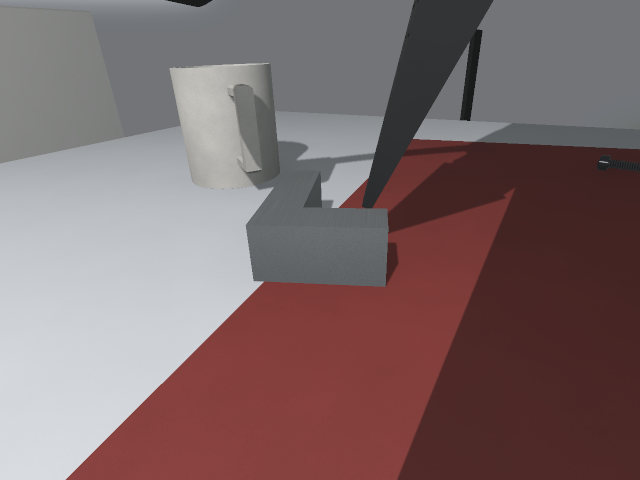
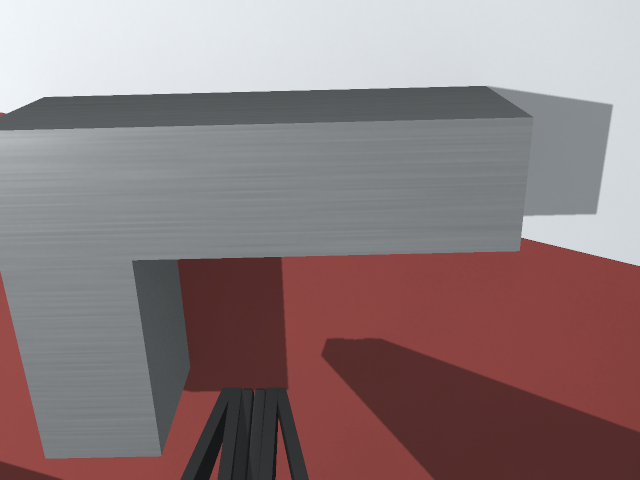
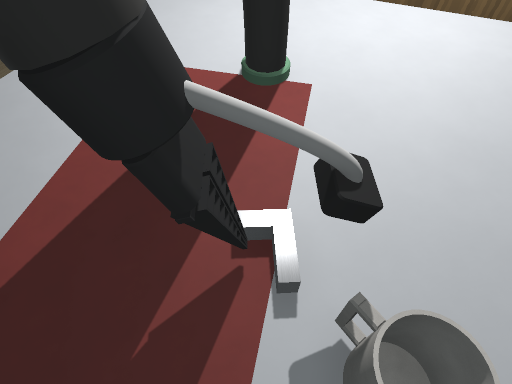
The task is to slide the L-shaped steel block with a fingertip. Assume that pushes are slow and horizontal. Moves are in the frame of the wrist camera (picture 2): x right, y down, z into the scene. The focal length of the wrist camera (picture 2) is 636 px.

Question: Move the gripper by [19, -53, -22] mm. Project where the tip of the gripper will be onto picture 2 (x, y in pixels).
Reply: [359, 90]

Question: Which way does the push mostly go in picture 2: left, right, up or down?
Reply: up

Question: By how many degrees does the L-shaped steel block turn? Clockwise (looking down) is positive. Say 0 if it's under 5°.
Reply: -26

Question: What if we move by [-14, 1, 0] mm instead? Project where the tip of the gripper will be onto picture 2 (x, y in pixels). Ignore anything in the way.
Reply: [183, 399]

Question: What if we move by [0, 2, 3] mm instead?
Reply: [256, 404]

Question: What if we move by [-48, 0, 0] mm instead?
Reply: [6, 395]

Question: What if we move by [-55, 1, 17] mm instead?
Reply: [11, 383]
